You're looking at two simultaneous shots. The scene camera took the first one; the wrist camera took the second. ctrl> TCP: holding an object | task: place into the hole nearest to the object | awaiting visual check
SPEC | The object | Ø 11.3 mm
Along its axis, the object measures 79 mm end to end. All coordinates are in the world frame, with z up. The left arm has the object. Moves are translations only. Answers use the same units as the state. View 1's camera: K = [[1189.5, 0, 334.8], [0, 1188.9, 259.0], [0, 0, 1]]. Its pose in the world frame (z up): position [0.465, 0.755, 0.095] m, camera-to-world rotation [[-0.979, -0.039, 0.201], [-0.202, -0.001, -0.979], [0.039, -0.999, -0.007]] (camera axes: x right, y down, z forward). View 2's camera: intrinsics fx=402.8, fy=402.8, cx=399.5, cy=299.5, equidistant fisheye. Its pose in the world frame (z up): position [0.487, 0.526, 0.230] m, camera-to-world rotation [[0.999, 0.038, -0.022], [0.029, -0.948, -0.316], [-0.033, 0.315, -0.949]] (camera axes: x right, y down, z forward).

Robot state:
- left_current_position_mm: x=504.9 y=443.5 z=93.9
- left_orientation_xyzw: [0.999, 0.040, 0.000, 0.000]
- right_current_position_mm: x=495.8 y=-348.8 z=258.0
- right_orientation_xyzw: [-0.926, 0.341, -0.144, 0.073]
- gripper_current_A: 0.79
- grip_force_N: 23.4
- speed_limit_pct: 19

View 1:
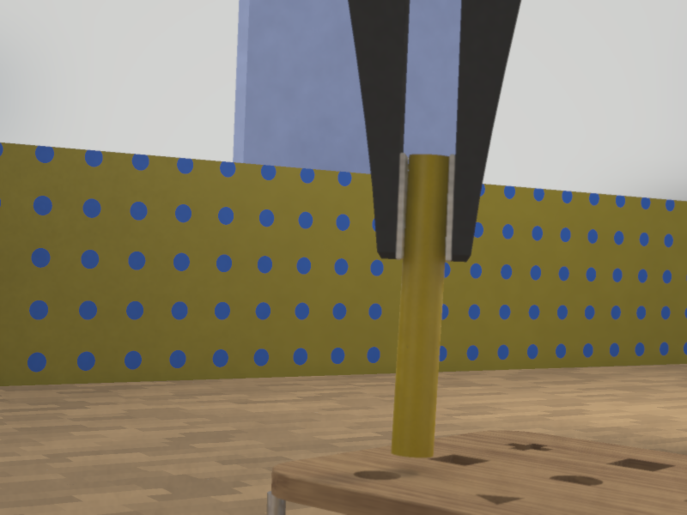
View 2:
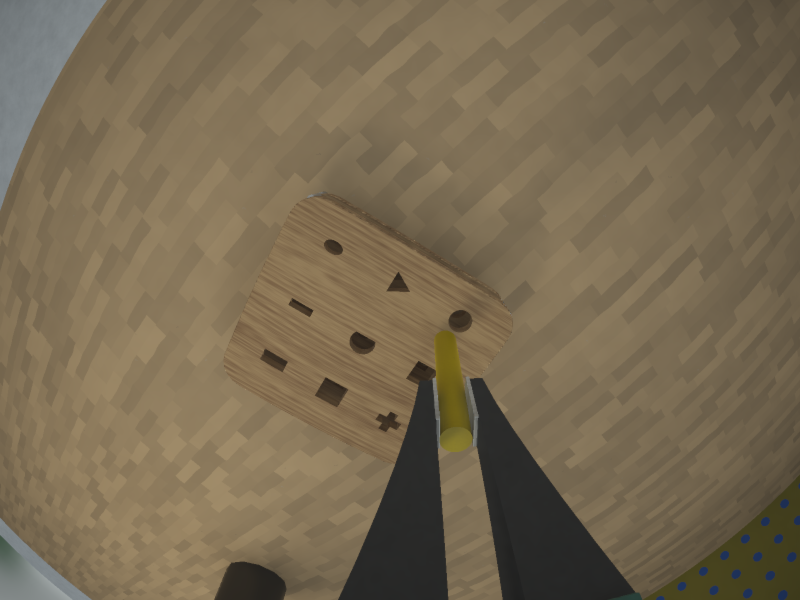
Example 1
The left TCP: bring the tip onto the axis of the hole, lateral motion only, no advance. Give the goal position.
x=512.5 y=452.5 z=93.9
